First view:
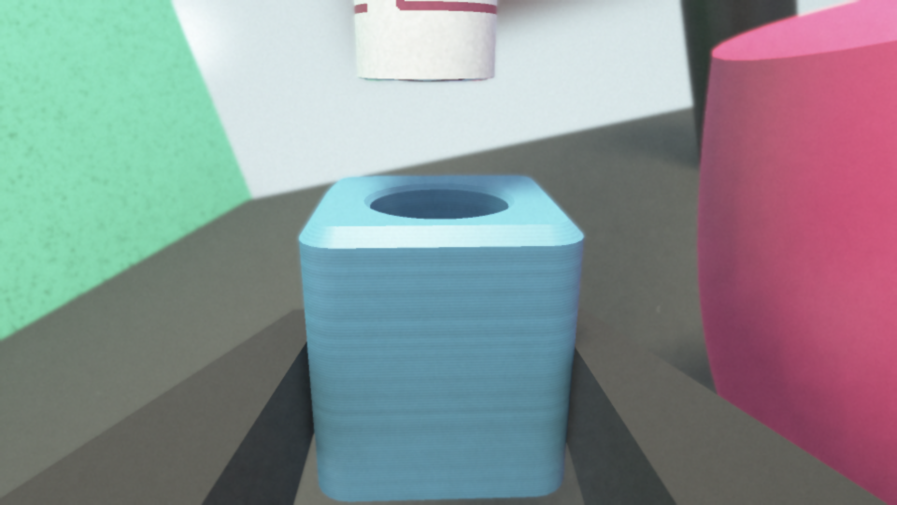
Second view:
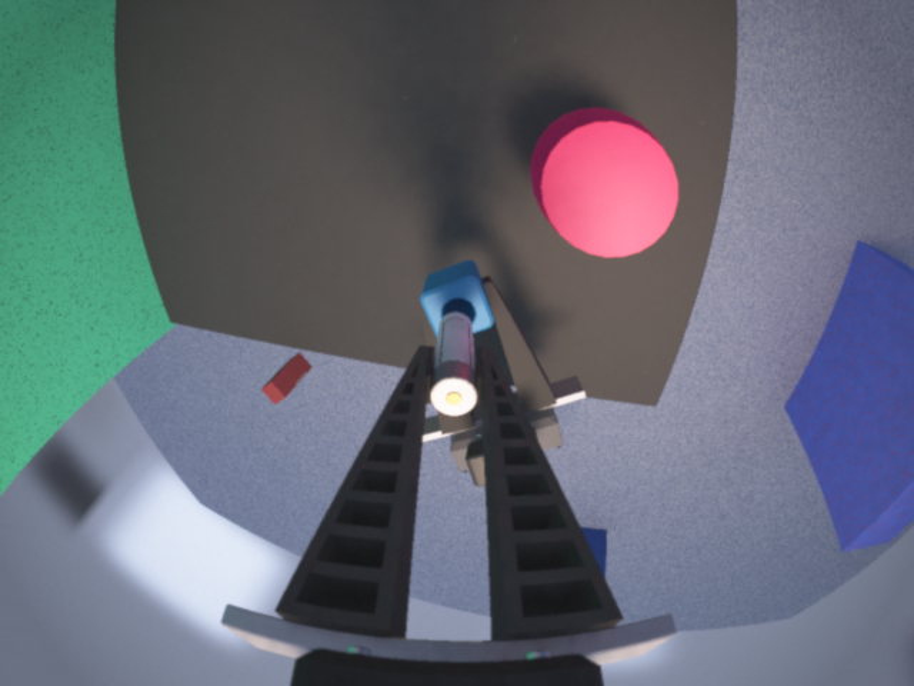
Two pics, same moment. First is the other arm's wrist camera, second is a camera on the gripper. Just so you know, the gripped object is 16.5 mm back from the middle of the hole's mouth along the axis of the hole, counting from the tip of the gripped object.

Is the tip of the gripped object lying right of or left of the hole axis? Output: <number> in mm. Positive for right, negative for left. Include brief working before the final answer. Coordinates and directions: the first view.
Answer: Tip at (426, 79), hole at (439, 199)
Gap along the axis ≈ 16.5 mm
Pushed straight in, it lands at (426, 199)
Its miss has a component of 12.4 px left
Scale that way ≈ 7.0 px/mm
Offset = 12.4 / 7.0 = 1.8 mm
So: -1.8
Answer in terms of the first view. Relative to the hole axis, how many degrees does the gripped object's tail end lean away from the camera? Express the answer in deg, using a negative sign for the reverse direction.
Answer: 0
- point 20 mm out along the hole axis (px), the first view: (439, 51)
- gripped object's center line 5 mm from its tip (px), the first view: (425, 39)
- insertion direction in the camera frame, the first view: [0.00, 0.95, 0.32]
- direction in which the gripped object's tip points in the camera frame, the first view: [0.00, 0.95, 0.32]
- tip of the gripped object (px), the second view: (455, 327)
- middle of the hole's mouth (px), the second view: (458, 314)
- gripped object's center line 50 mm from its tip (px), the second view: (454, 377)
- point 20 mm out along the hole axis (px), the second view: (458, 328)
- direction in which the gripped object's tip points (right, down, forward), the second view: [0.01, -0.46, 0.89]
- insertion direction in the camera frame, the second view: [0.01, -0.46, 0.89]
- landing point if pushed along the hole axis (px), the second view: (455, 315)
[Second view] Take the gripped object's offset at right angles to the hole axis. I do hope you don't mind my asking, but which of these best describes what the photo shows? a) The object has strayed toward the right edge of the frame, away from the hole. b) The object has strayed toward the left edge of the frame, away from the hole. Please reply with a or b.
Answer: b
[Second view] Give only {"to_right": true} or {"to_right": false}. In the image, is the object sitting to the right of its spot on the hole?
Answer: {"to_right": false}
